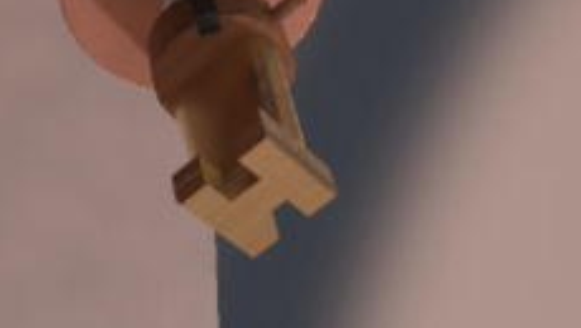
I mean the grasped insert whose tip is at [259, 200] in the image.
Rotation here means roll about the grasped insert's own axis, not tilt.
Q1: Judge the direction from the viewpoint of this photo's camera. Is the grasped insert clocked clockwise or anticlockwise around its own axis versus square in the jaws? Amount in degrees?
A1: 30° anticlockwise

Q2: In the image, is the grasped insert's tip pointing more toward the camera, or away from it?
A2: Toward

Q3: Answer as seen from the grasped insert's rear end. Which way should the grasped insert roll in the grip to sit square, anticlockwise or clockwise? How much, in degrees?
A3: 30° anticlockwise
